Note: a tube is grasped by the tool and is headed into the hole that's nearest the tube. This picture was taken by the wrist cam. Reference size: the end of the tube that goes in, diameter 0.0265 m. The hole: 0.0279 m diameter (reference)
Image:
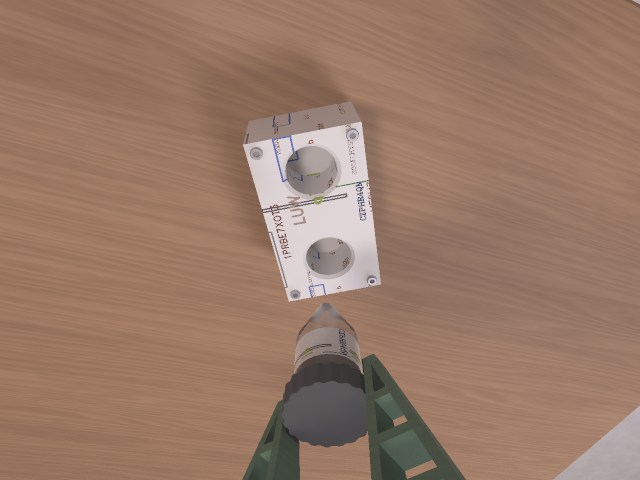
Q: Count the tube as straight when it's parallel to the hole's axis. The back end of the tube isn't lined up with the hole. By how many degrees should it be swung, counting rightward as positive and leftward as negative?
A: +3°

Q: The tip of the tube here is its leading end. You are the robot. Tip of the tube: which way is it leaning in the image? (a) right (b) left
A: a

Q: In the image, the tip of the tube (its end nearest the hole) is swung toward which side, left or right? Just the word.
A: right

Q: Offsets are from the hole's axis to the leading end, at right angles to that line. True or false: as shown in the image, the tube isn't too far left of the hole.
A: False

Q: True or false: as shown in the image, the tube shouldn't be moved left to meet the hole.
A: True

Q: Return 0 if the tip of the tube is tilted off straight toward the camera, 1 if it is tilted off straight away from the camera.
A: 1

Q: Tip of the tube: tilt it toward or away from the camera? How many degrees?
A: Toward, 6°

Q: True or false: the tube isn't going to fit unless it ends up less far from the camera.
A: False

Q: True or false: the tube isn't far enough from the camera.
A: True
